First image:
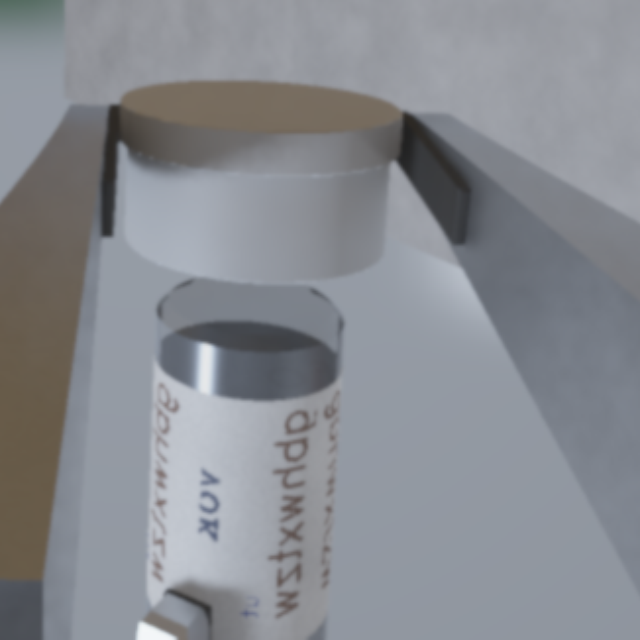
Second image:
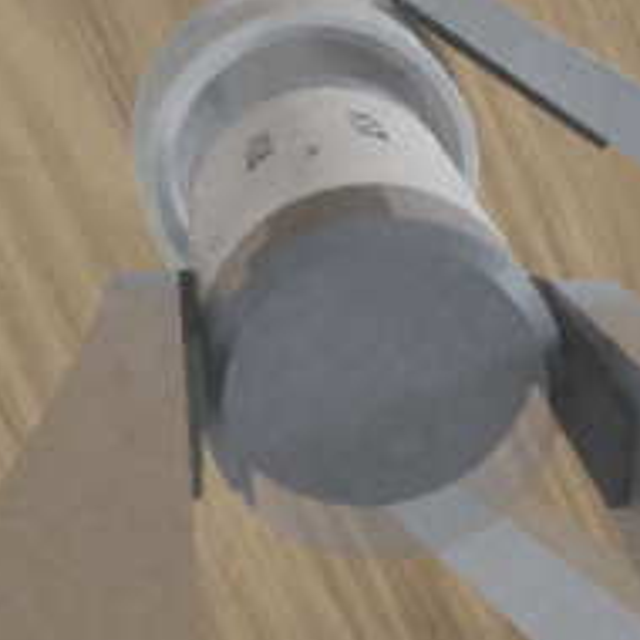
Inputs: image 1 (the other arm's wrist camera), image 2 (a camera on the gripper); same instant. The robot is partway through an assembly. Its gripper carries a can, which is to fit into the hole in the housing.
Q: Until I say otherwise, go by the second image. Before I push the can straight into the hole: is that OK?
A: Yes. It's lined up and straight, so guide it straight in.
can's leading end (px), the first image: x=250, y=301
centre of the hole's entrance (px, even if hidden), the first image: x=253, y=238
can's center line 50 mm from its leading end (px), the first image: x=238, y=566
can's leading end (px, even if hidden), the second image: x=317, y=199
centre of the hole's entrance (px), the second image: x=309, y=176
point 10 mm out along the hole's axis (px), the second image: x=316, y=196
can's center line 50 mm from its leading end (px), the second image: x=362, y=333
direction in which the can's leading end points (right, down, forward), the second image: [0.01, -0.24, 0.97]
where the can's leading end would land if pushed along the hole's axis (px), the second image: x=309, y=176
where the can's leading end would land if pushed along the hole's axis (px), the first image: x=253, y=238
